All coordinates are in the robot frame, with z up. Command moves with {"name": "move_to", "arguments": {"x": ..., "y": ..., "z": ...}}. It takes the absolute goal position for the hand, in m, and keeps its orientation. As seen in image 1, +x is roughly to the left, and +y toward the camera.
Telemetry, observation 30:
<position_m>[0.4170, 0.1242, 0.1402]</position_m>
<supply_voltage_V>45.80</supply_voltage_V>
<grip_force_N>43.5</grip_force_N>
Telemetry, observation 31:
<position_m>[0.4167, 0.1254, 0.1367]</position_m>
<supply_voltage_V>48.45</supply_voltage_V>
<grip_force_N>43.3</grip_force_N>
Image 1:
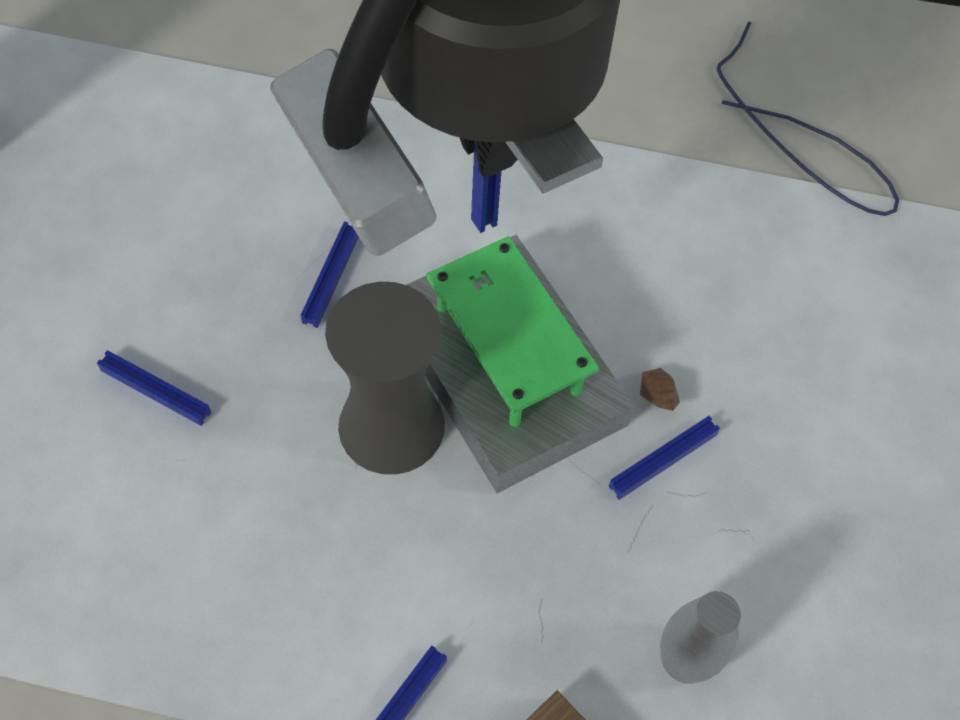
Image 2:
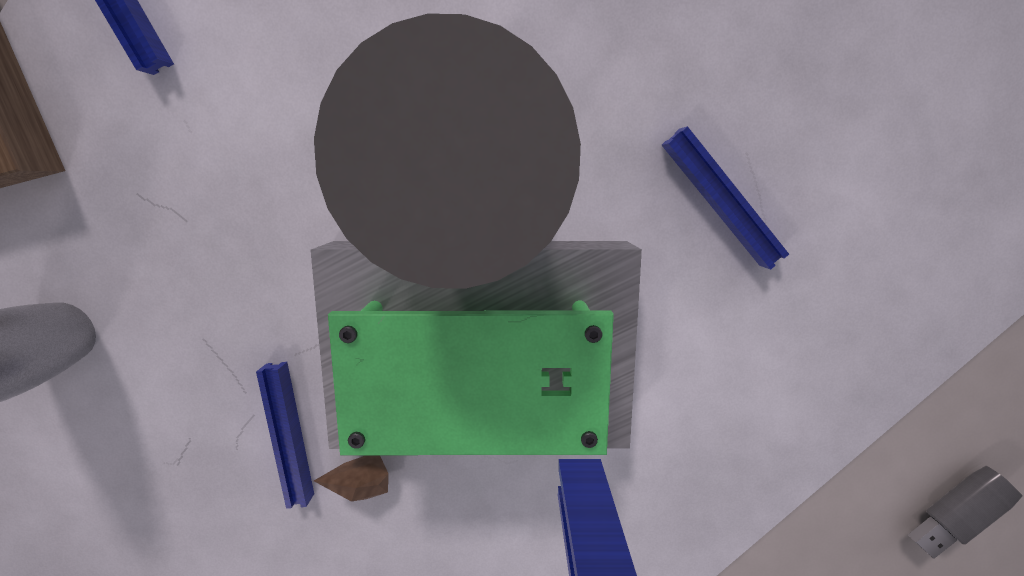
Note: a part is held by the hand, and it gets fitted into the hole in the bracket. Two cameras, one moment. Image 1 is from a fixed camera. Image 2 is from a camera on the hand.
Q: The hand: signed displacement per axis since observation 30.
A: [-0.0003, 0.0012, -0.0035]

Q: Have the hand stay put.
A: {"name": "move_to", "arguments": {"x": 0.4167, "y": 0.1254, "z": 0.1367}}
